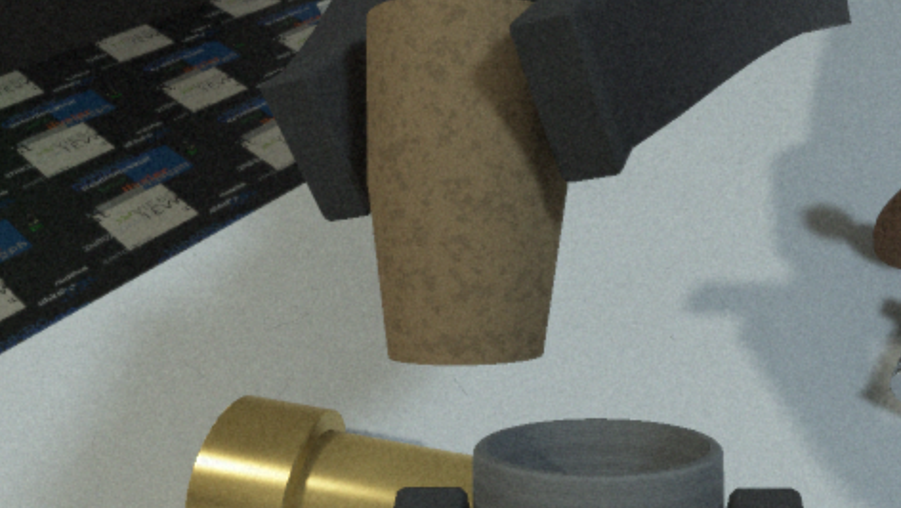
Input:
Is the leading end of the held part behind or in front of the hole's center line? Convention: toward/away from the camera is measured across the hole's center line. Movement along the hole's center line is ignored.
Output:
Behind
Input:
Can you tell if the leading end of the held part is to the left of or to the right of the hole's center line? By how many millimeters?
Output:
14.7 mm left
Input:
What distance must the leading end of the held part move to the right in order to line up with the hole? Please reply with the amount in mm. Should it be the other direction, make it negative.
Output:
+14.7
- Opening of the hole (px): (598, 443)
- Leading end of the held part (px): (466, 355)
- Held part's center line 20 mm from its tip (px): (469, 184)
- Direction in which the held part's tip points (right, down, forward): [0.00, 1.00, -0.09]
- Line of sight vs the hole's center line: 77 degrees
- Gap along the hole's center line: 8.4 mm
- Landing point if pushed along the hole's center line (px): (465, 428)
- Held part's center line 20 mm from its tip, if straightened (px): (469, 184)
